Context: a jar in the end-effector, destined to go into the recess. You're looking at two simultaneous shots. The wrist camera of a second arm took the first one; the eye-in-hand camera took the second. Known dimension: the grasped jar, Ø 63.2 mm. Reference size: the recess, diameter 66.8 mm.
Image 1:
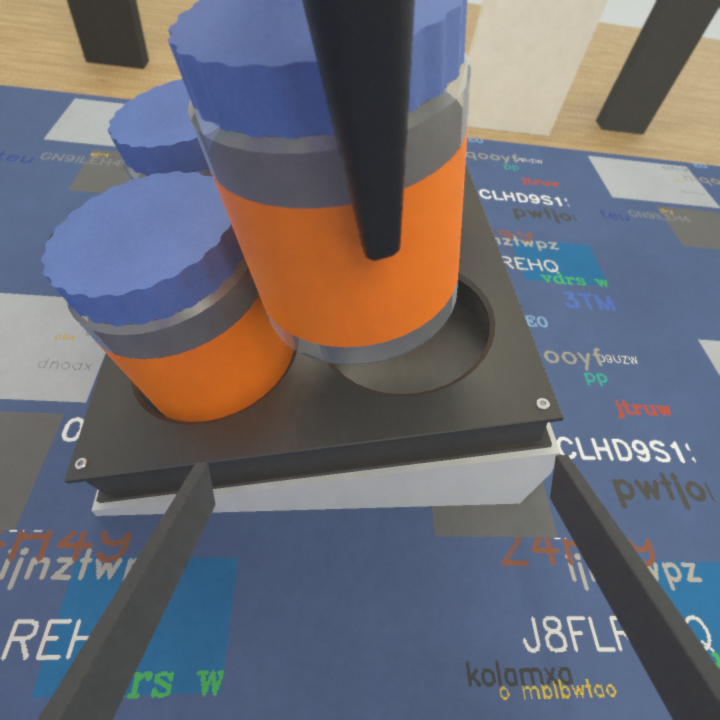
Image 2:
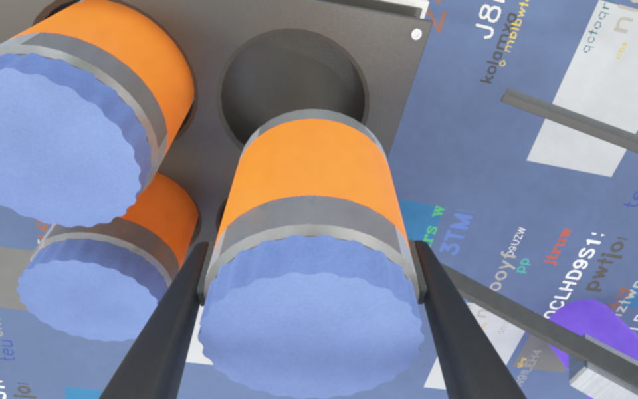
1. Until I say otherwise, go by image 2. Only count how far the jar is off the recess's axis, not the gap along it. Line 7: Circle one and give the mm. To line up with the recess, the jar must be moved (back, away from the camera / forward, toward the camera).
Forward, toward the camera, 16 mm
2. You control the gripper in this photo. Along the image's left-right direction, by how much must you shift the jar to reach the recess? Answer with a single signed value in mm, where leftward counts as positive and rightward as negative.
+10 mm
